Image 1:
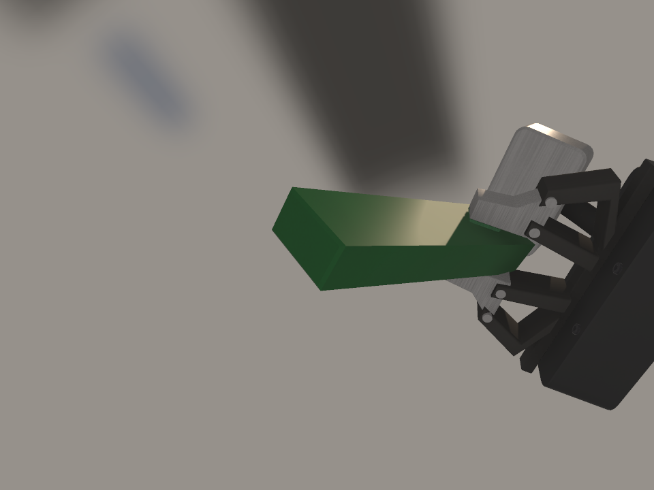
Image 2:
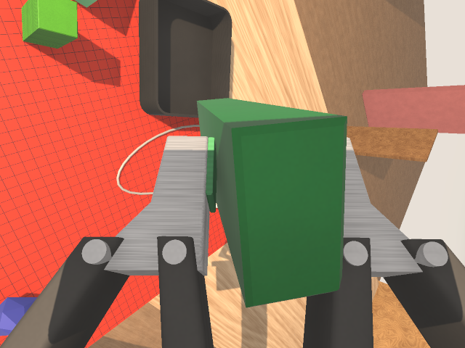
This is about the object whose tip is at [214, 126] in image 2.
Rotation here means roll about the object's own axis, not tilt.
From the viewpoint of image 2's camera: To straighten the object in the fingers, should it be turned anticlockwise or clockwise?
clockwise
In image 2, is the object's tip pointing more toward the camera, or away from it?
away
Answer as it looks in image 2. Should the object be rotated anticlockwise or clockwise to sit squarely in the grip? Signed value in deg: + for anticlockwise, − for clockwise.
-5
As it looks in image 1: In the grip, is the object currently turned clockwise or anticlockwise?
clockwise
